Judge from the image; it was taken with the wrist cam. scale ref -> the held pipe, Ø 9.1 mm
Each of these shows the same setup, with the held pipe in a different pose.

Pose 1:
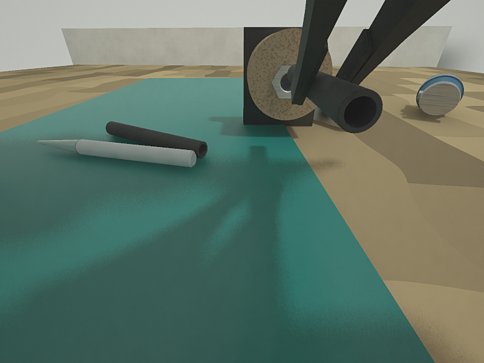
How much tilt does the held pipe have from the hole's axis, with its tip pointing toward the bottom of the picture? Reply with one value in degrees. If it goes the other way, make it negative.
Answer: 0

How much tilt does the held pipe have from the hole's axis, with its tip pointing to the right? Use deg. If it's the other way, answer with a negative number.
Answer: 2

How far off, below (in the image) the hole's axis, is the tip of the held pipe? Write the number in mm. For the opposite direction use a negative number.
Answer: -6.3
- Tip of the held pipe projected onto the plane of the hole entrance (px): (289, 70)

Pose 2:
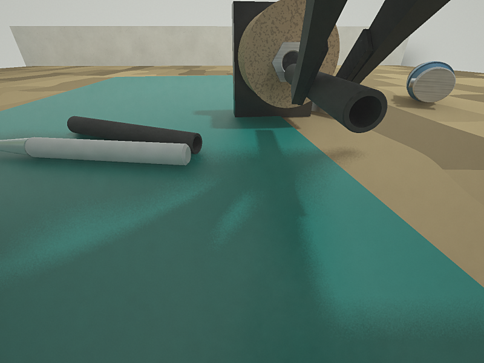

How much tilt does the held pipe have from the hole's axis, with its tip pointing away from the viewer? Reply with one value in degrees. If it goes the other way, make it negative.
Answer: 7

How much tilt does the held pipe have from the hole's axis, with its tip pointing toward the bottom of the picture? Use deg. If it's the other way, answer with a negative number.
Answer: -2

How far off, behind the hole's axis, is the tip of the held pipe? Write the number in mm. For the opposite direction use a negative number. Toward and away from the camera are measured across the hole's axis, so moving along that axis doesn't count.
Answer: 0.9
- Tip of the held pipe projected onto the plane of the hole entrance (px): (291, 73)

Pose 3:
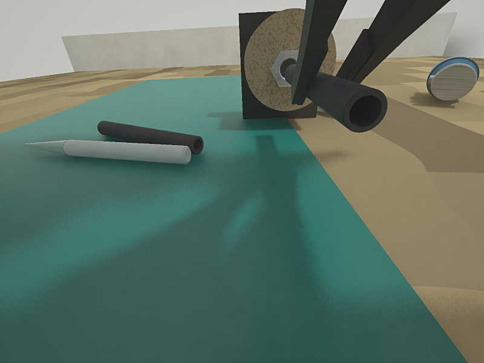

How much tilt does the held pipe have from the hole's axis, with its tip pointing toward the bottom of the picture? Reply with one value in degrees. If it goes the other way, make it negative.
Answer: 0

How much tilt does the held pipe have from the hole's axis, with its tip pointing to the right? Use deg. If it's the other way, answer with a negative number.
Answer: 0

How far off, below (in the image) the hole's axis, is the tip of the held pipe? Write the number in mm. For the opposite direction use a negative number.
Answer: 1.5
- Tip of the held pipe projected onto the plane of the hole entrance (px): (289, 72)

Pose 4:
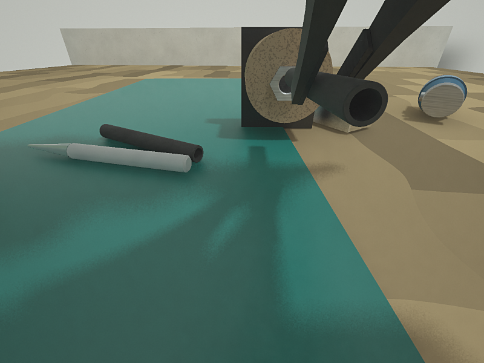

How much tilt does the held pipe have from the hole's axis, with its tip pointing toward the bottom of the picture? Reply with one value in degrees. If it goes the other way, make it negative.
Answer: 2

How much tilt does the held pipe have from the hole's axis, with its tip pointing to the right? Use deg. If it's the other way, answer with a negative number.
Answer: 0

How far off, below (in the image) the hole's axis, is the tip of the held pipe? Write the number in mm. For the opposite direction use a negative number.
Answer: -4.9
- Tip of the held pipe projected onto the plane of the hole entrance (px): (288, 74)

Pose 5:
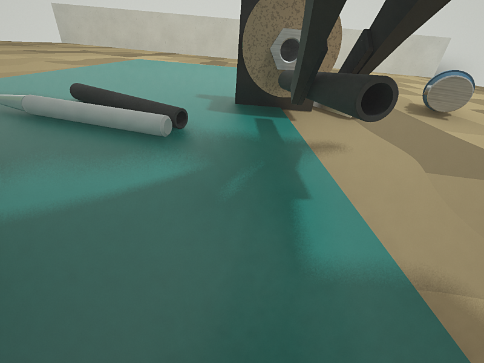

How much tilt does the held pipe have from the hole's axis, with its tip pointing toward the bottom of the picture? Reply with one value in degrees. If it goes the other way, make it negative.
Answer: 4

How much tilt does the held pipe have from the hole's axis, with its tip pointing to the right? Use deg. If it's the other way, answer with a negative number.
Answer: -4

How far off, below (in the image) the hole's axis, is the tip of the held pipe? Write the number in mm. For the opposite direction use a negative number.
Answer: 12.8
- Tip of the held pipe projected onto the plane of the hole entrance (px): (285, 78)

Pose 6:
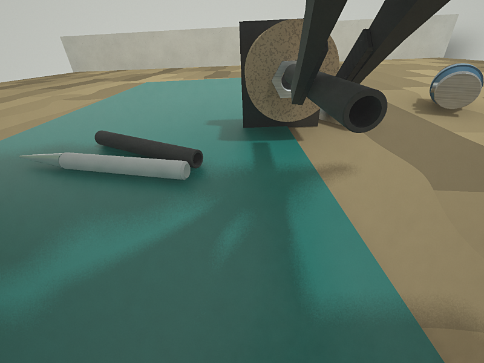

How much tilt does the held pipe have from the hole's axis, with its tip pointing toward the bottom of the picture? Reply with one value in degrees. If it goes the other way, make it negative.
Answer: 0

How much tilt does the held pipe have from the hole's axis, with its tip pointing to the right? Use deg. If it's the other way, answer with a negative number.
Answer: 0

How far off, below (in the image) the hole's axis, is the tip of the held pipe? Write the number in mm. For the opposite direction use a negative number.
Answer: -3.4
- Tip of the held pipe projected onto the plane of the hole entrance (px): (291, 73)

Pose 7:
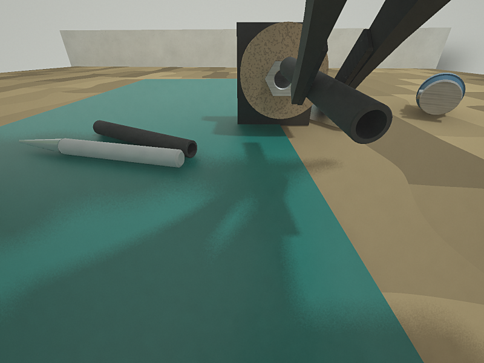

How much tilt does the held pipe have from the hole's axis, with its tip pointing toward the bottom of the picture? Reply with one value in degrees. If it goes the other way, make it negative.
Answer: -5

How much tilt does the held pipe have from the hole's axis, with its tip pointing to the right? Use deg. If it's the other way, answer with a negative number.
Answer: -3

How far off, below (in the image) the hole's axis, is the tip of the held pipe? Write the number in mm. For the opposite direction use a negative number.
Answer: -6.7
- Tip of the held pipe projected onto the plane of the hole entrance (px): (284, 65)

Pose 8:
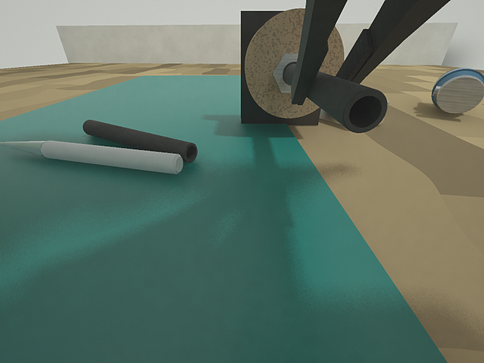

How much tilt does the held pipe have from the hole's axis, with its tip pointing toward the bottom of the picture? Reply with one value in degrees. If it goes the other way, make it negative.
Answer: 0

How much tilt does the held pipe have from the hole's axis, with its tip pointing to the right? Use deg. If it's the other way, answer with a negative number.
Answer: 0

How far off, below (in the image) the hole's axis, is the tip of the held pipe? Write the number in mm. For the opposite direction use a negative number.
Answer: 0.0
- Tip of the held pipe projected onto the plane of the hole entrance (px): (293, 73)
